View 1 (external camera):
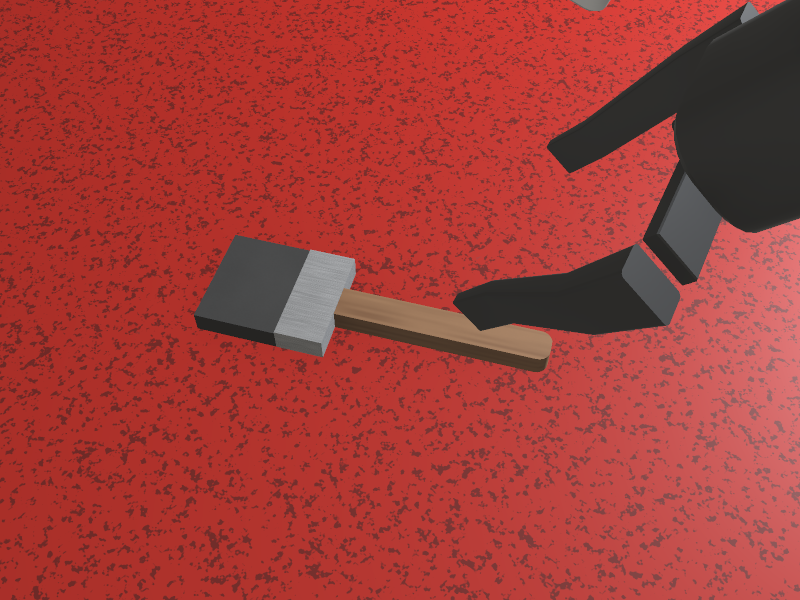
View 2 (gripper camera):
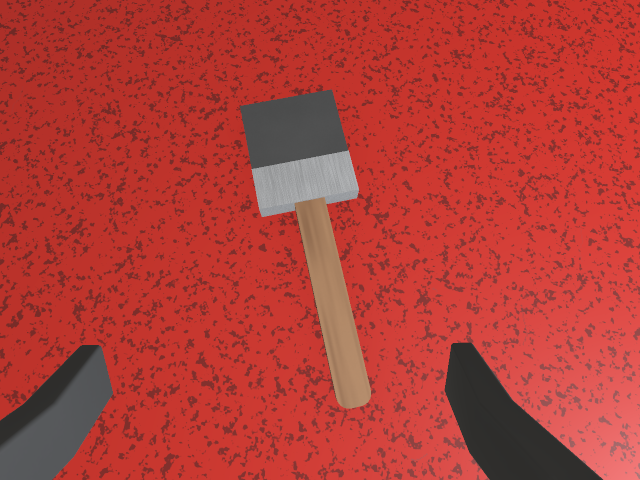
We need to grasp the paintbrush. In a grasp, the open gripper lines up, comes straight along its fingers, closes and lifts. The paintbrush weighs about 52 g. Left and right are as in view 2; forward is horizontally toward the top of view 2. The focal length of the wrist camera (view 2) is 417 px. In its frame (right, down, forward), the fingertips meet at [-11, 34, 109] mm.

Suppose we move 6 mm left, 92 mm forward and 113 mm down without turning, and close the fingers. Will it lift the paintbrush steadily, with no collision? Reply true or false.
true
